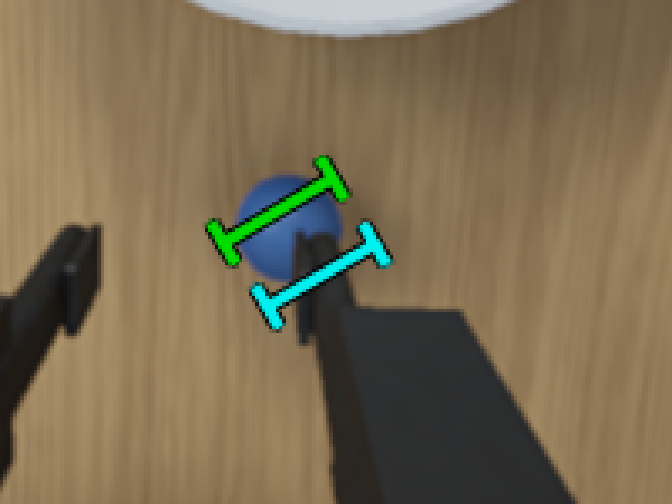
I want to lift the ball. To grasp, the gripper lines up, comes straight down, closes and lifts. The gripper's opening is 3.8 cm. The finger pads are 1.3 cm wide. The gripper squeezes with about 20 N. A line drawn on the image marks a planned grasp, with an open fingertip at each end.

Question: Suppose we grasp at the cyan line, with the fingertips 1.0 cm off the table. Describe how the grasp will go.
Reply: A finger catches its edge, and pushes it aside.
